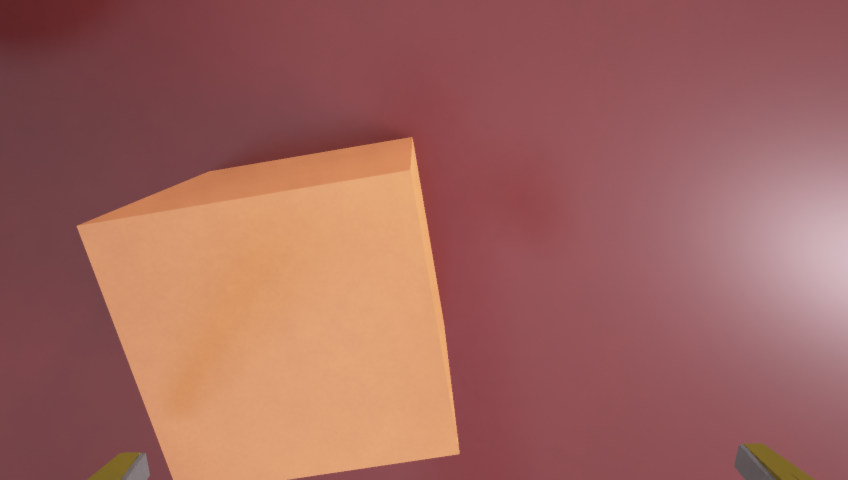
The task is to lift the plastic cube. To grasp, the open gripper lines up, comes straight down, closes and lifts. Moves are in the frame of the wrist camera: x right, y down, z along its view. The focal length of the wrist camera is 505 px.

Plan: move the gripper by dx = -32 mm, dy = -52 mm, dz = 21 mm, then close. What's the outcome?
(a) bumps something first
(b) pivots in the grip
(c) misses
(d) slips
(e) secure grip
e
